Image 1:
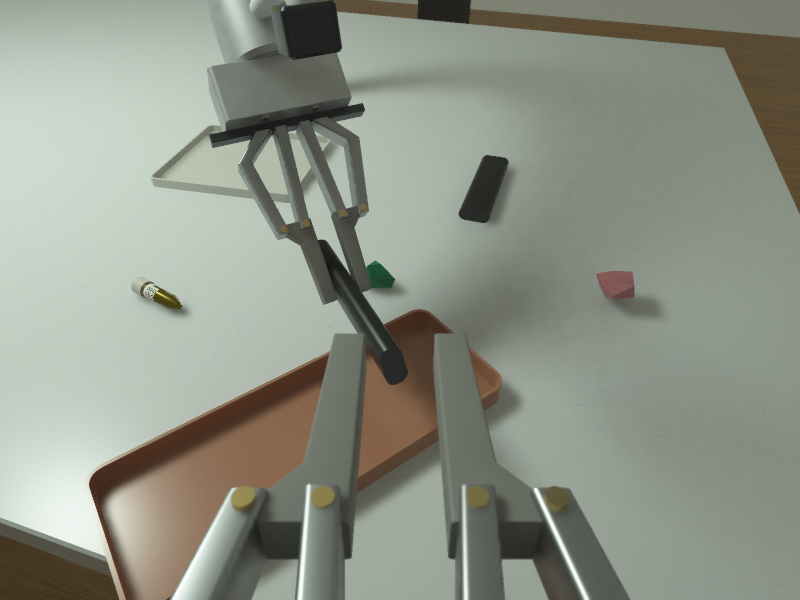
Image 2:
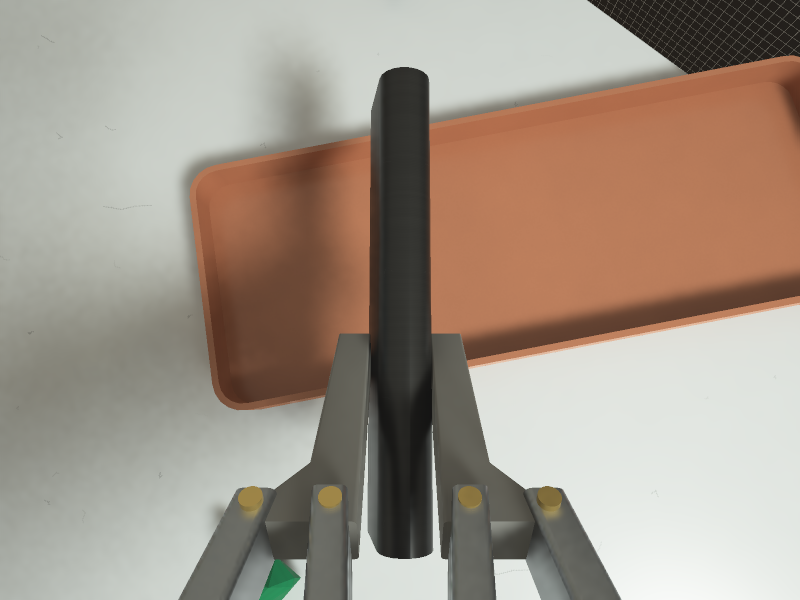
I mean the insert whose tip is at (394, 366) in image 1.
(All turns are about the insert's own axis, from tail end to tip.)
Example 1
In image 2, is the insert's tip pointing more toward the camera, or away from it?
Away

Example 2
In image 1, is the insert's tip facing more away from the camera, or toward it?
Toward

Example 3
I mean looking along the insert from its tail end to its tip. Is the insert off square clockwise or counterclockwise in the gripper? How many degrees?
10° clockwise

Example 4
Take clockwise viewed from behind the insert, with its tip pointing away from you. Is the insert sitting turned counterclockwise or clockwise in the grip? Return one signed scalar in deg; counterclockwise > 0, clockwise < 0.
-10
